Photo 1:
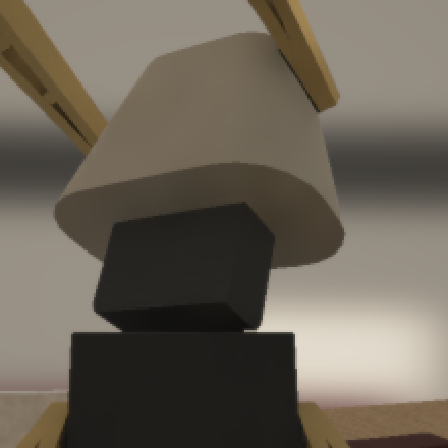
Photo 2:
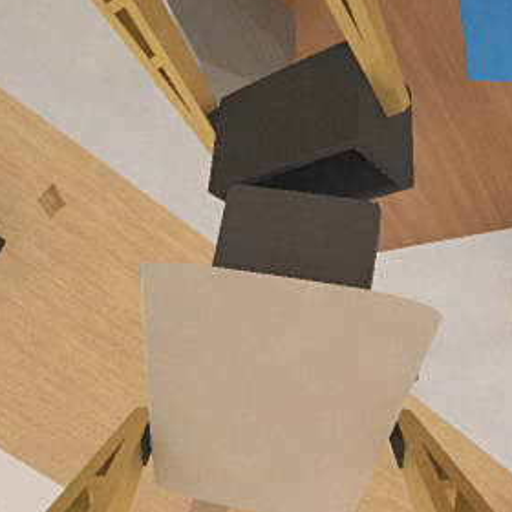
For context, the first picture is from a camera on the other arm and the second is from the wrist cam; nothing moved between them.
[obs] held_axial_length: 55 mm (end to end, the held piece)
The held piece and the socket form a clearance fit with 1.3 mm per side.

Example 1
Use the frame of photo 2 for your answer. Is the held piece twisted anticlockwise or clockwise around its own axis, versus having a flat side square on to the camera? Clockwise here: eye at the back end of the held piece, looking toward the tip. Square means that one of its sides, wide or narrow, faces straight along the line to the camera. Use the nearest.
Anticlockwise

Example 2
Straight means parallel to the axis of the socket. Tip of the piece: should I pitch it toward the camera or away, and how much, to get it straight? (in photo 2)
Away, 9°

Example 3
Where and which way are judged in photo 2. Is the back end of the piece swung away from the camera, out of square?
Yes

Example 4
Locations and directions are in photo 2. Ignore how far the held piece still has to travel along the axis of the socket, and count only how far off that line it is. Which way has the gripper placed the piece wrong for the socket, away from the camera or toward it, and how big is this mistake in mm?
Toward the camera, 2.7 mm.

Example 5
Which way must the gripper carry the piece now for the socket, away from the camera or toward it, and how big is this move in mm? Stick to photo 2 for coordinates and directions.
Away from the camera, 2.7 mm.

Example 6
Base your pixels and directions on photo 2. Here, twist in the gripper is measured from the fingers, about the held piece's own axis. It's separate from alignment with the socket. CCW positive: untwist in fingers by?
-9°

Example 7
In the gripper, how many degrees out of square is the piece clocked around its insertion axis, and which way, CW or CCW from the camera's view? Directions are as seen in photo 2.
9° CCW

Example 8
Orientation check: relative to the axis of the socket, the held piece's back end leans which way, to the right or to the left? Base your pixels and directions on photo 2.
Left

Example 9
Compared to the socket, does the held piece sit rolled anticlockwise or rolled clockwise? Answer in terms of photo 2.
Clockwise
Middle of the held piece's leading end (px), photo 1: [173, 321]
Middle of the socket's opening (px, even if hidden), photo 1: [183, 349]
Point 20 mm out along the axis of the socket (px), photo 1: [183, 242]
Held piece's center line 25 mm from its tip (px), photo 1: [199, 197]
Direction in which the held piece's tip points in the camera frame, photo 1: [-0.19, 0.90, -0.39]
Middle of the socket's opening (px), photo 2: [308, 190]
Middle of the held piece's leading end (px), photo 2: [307, 203]
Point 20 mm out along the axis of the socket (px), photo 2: [302, 287]
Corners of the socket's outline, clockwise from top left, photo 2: [225, 195], [353, 150], [395, 186], [271, 222]
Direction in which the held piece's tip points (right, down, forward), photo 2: [0.19, -0.97, 0.12]
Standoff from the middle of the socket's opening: 4.3 mm
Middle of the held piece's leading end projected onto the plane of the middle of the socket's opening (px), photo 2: [308, 183]
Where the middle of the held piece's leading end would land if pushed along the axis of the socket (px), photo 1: [172, 345]
